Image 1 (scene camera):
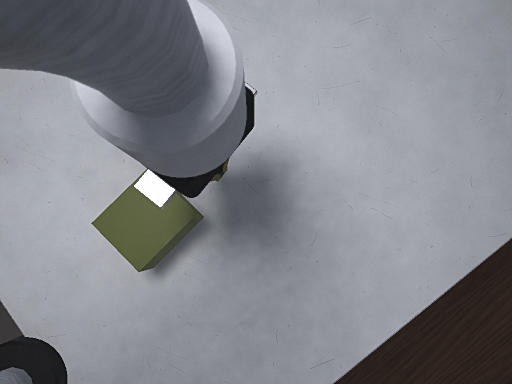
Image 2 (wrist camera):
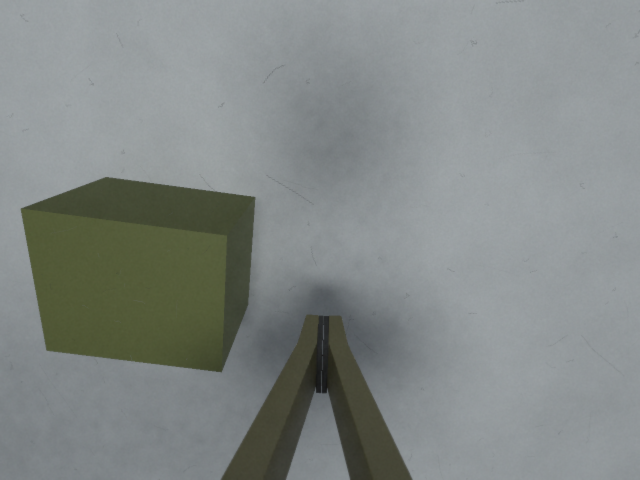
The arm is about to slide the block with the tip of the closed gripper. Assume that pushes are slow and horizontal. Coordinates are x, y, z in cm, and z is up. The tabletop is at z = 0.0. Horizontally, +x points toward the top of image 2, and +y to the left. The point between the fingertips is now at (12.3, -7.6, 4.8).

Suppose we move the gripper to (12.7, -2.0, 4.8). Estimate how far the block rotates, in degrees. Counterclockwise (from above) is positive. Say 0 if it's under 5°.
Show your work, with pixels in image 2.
The push goes from (323, 336) to (191, 326).
In image 2, it goes mostly left.
The center of mass is at (159, 267). Projected to the push's height, it's at (138, 289).
The push's line passes below the center of mass.
Pushing left, below the center of mass, turns it clockwise.
Answer: -6
